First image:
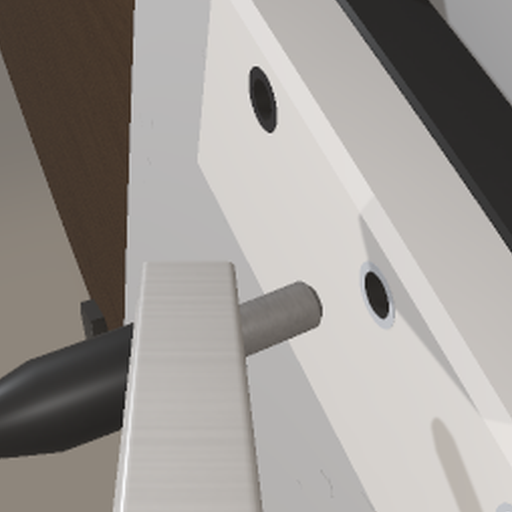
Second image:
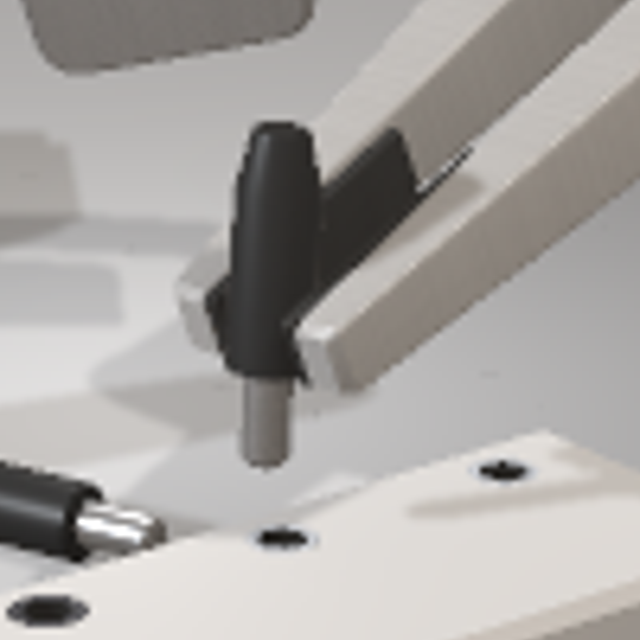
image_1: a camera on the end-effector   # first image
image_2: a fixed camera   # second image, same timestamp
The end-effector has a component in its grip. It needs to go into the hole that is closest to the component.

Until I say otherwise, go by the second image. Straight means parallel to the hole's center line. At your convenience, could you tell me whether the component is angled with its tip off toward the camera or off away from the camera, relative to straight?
Toward
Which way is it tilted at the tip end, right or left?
left
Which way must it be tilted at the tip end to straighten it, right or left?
right
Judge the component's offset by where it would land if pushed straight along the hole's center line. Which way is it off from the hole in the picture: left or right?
Left
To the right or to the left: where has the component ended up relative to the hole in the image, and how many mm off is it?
To the left, 1.9 mm
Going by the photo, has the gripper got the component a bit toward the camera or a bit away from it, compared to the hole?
A bit away from the camera, 1.8 mm.
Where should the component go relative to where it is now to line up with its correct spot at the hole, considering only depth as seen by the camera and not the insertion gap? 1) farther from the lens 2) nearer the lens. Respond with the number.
2
